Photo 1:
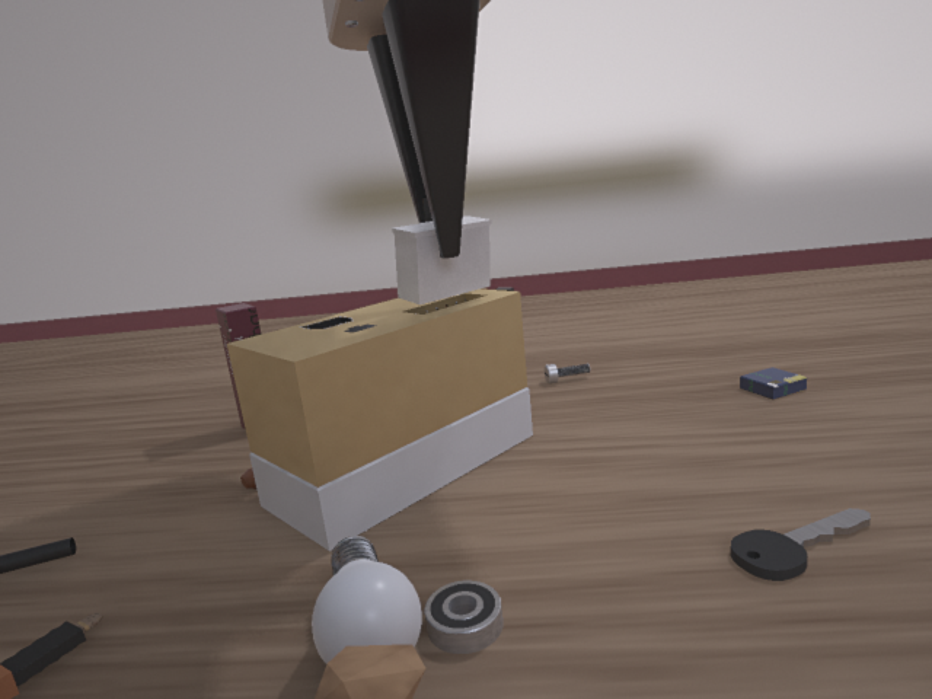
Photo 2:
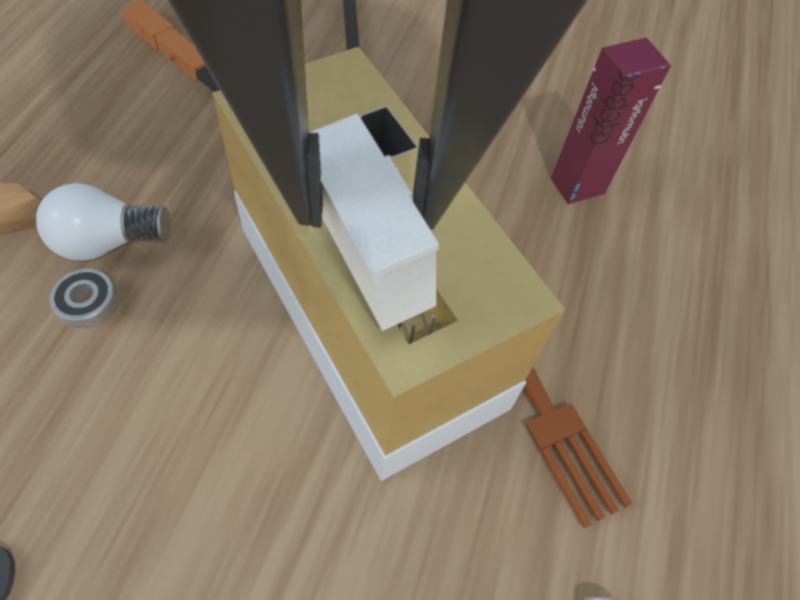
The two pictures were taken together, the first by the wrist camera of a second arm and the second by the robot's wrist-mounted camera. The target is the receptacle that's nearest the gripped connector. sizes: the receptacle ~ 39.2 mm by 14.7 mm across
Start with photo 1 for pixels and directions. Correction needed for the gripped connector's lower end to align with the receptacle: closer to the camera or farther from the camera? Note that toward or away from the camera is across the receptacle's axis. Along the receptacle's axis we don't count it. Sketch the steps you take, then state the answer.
Photo 1: leading end at (445, 292), receptacle at (445, 303)
Photo 2: leading end at (375, 258), receptacle at (395, 274)
Let g be the gap along the axis, d the offset away from photo 1's camera, and s the offset to the right in photo 1
s ≈ 0.2 mm
In photo 1 it looks 4.6 mm out along the axis: 0.98 g + 0.19 d = 4.6
In photo 2 it looks -5.5 mm across the axis (right is positive): 0.99 d - 0.13 s = -5.5
Solving: g = 5.8 mm, d = -5.5 mm
Answer: farther

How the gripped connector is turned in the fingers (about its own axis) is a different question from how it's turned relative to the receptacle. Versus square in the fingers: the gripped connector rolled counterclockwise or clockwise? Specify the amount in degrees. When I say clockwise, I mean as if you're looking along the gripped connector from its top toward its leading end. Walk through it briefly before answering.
Across its leading end, its midline runs from (408, 301) to (478, 283)
Square in the fingers, that would run from (400, 296) to (488, 288)
So it's rolled about 26° counterclockwise
Answer: counterclockwise, 26 degrees

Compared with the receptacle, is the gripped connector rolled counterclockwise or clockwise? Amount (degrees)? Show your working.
Across its leading end, its midline runs from (408, 301) to (478, 283)
Matched to the receptacle, that would run from (410, 302) to (476, 283)
So it's rolled about 4° clockwise
Answer: clockwise, 4 degrees

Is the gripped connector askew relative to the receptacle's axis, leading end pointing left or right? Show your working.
Leading end at (445, 292)
10 mm back along its center line: (444, 269)
If it were straight, that would be at (442, 269)
The difference has a component of 1.9 px right
At about 2.37 px/mm, that's 1.9 / 2.37 = 0.8 mm
Its top leans asin(0.8 / 10) = 5° that way, so its leading end points left
Answer: left

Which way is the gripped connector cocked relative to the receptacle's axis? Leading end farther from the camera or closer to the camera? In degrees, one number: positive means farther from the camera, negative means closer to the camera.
6
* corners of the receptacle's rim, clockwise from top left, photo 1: (400, 311), (465, 293), (488, 295), (423, 314)
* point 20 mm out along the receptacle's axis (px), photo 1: (440, 257)
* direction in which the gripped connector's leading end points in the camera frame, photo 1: [0.02, 0.93, 0.36]
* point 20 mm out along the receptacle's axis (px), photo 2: (400, 228)
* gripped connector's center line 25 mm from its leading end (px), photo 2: (366, 199)
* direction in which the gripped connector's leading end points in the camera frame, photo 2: [0.05, 0.46, 0.88]
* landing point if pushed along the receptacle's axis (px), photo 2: (374, 270)
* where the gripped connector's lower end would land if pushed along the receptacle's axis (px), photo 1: (446, 305)

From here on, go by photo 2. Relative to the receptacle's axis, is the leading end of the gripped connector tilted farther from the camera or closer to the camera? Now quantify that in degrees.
farther, 4 degrees

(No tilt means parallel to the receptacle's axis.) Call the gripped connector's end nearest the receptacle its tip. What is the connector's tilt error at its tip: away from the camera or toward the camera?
The tip is off by 4° away from the camera.
